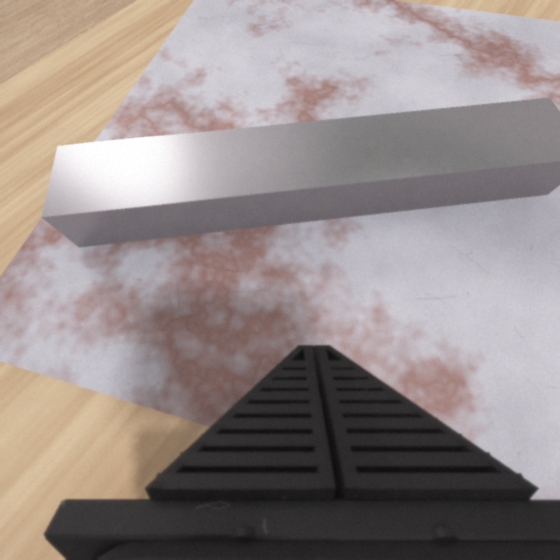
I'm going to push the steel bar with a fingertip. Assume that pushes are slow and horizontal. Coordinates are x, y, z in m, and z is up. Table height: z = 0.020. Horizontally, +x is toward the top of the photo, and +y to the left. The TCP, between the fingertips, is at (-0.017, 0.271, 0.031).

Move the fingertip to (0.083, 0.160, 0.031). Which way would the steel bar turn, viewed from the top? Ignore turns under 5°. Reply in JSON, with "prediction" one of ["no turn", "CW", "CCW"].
{"prediction": "CCW"}
